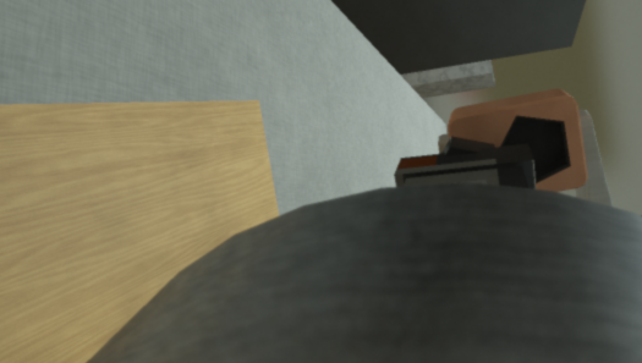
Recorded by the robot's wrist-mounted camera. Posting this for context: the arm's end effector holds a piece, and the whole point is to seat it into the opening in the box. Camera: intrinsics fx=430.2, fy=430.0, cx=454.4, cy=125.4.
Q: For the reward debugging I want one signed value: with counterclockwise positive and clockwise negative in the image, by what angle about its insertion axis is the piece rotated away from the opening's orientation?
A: -4°
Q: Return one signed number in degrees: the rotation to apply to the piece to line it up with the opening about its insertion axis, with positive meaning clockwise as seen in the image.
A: -4
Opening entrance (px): (534, 149)
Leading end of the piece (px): (467, 166)
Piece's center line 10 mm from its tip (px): (467, 178)
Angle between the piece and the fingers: 0°
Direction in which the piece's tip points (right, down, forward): [0.03, -0.31, 0.95]
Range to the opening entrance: 15.3 cm
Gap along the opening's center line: 5 mm
